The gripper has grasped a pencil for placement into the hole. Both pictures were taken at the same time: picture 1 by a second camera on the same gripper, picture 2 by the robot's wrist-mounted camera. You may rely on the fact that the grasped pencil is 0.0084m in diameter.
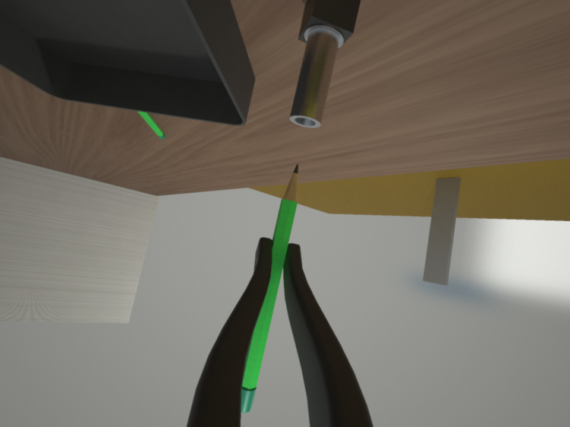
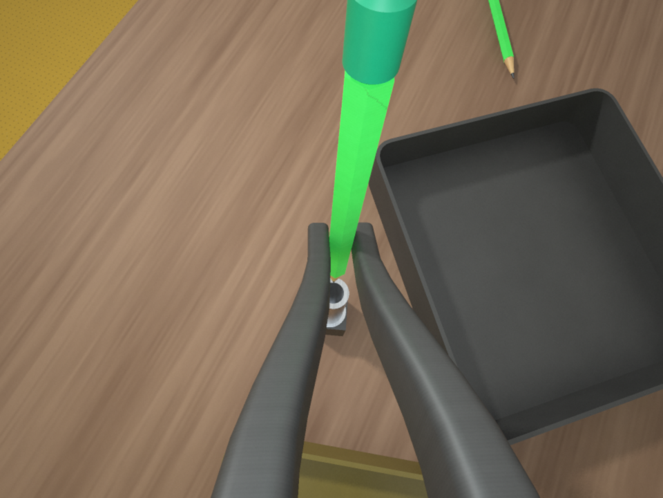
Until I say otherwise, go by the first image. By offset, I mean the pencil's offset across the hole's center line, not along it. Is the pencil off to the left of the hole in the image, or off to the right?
It's off to the right.
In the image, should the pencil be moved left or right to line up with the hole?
Left
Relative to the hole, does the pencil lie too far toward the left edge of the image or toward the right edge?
It lies too far toward the right edge.
